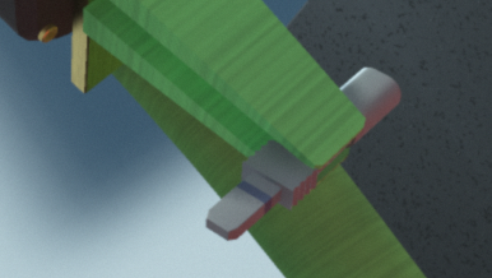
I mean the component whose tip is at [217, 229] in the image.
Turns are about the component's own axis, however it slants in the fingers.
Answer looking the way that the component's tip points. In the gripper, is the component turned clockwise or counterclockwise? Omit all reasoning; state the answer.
clockwise
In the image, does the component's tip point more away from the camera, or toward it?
toward
